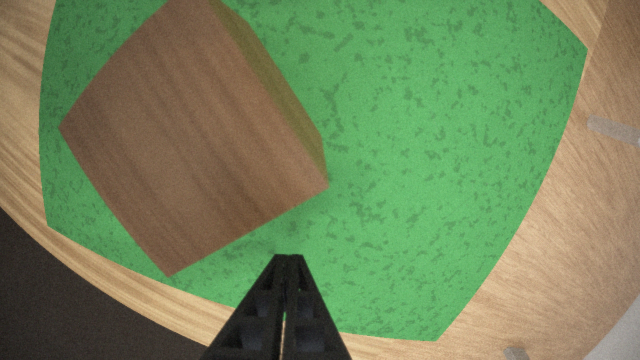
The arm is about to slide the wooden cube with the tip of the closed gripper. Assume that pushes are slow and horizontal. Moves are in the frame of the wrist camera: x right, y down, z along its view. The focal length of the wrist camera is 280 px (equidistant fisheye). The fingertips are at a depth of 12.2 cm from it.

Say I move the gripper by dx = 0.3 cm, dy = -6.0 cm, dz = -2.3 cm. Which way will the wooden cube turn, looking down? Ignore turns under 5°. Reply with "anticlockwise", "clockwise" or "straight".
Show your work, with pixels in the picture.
The push goes from (289, 267) to (290, 123).
In the picture, it goes mostly up.
The center of mass is at (205, 128). Projected to the push's height, it's at (219, 121).
The push's line passes right of the center of mass.
Pushing up, right of the center of mass, turns it counterclockwise.
Answer: anticlockwise
